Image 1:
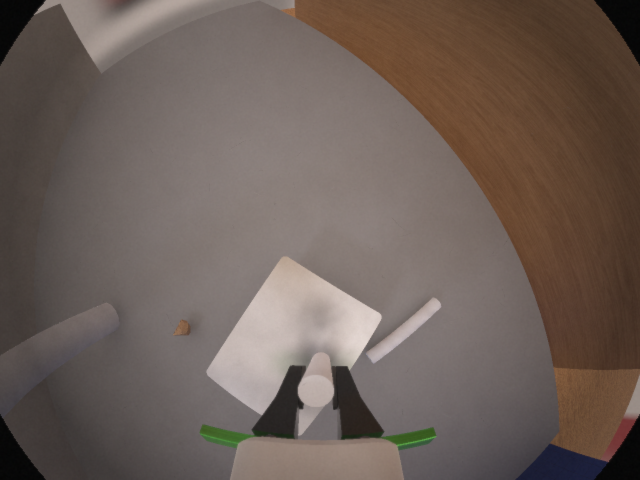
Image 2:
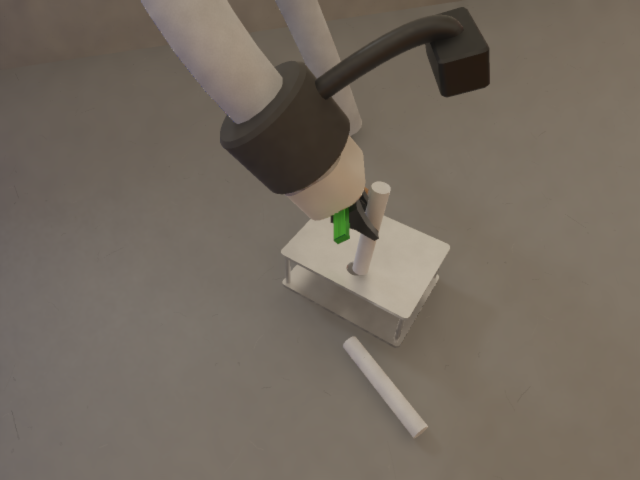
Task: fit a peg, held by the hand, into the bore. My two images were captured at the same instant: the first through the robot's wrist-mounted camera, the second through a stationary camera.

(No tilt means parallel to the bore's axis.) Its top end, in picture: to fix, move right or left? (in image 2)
left

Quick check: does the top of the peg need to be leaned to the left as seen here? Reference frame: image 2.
Yes.

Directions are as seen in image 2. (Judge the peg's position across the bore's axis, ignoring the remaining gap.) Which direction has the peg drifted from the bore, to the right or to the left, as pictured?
It has drifted to the right.

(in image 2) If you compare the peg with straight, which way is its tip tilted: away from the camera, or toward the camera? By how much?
Toward the camera, 2 degrees
